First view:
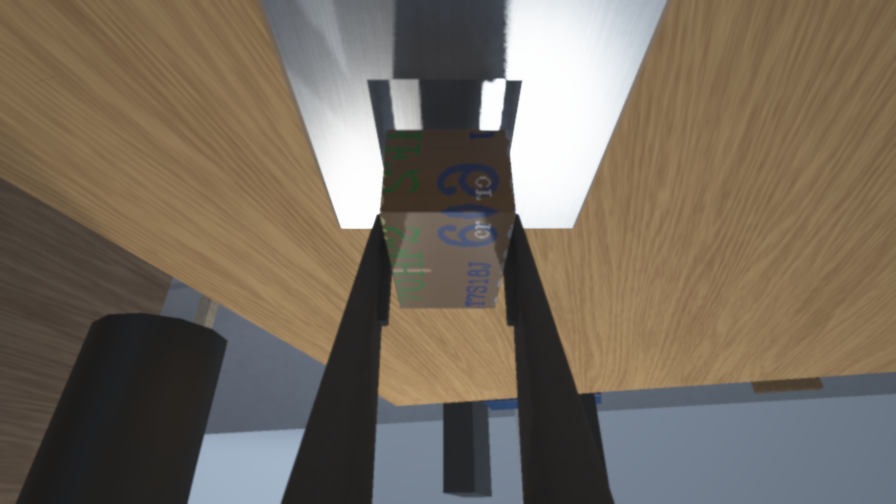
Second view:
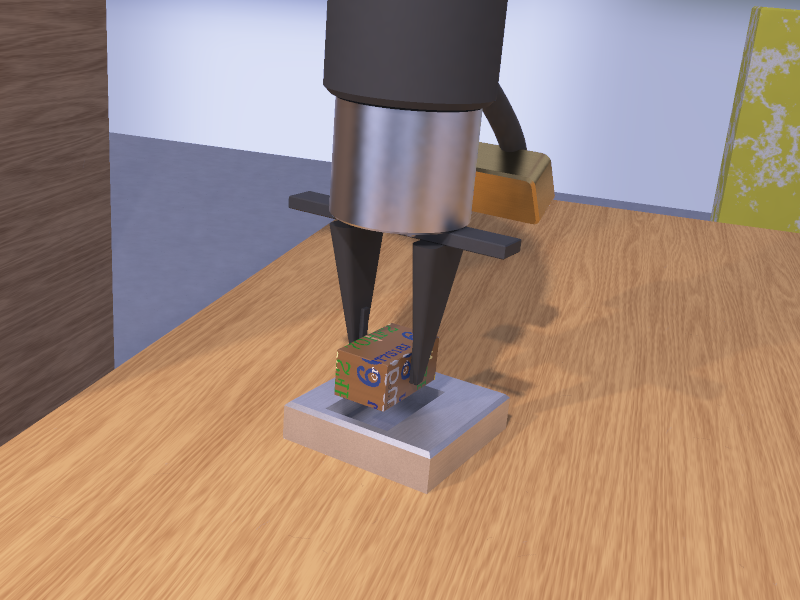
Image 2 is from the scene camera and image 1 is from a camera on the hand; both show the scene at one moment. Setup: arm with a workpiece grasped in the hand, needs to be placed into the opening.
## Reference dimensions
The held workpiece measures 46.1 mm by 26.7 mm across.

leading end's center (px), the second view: [385, 387]
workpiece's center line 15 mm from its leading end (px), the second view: [388, 357]
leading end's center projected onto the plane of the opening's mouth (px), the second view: [384, 402]

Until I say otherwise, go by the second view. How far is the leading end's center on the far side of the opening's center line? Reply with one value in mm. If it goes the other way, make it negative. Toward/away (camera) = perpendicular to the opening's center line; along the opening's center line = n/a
-3

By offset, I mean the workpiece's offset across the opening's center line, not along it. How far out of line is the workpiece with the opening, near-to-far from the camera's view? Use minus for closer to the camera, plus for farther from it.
-3 mm
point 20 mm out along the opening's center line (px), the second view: [390, 361]
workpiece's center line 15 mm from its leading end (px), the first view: [447, 242]

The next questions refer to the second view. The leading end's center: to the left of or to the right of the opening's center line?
left

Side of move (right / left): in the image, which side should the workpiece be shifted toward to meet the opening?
Right

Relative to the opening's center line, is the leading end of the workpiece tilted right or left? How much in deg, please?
0 degrees

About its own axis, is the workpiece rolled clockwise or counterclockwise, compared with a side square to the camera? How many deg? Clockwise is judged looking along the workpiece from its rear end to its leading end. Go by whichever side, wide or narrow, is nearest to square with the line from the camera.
30 degrees clockwise
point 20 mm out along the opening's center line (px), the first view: [445, 225]

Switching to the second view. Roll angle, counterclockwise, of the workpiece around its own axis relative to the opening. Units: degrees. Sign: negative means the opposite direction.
0
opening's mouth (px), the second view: [387, 400]
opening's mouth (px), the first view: [445, 163]
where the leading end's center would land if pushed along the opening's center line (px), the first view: [447, 170]
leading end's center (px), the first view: [447, 194]
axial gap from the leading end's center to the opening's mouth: 8 mm

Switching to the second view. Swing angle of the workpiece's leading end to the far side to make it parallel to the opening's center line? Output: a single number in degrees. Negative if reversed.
0
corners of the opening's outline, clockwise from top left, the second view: [325, 408], [387, 373], [445, 392], [387, 431]

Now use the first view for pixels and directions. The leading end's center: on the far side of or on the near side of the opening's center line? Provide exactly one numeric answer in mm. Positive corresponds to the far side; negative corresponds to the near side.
3

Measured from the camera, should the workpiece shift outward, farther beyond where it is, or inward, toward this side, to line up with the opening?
Inward
